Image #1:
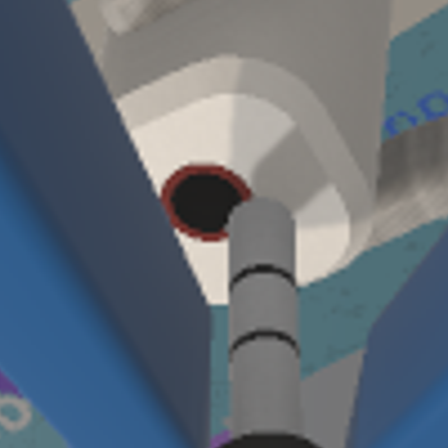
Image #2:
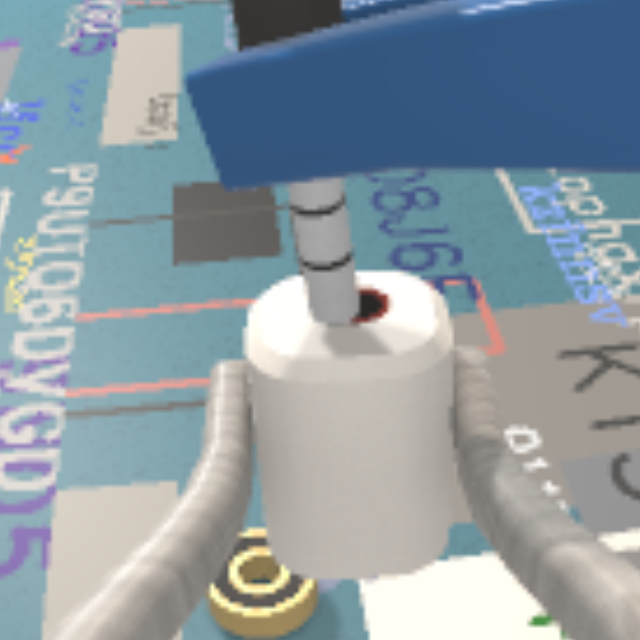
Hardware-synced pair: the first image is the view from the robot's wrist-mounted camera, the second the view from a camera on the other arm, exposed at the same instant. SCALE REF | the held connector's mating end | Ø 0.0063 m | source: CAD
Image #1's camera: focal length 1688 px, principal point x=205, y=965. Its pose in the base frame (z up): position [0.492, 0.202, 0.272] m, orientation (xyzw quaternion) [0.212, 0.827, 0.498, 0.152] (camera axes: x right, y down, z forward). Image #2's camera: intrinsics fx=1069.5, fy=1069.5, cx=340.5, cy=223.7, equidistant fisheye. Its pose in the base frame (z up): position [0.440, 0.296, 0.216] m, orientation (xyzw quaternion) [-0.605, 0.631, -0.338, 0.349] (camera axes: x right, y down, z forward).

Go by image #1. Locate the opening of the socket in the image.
x=207, y=203
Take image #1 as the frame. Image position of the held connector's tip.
x=260, y=217
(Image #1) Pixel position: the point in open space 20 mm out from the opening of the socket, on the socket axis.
x=183, y=363
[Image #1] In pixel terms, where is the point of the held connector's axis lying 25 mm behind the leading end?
x=266, y=430
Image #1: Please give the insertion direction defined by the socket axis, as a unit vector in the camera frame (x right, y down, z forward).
[0.10, -0.91, 0.41]
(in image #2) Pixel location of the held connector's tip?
x=336, y=315
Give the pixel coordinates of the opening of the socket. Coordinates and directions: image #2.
x=356, y=304
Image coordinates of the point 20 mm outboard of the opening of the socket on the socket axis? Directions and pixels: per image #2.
x=349, y=162
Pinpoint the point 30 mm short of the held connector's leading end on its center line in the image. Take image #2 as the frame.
x=301, y=98
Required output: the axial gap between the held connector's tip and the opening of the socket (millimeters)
1.4 mm
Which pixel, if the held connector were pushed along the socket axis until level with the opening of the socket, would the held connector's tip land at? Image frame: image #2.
x=336, y=324
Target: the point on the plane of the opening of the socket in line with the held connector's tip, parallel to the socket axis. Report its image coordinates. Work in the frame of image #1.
x=262, y=206
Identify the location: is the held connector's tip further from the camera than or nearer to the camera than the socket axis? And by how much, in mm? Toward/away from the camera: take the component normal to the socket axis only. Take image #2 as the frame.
nearer, 4.6 mm
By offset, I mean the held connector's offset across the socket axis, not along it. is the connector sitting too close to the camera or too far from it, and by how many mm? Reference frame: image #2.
too close to the camera, 4.6 mm
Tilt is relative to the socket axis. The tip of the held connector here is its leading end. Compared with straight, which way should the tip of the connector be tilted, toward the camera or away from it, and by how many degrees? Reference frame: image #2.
Toward the camera, 5°
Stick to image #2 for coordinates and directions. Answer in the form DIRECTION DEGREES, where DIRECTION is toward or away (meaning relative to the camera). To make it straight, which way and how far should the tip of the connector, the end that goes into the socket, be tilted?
toward 5
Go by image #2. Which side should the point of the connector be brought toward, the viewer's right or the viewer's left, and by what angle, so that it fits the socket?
The viewer's left, 5°
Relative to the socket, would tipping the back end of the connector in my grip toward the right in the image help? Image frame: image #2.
Yes
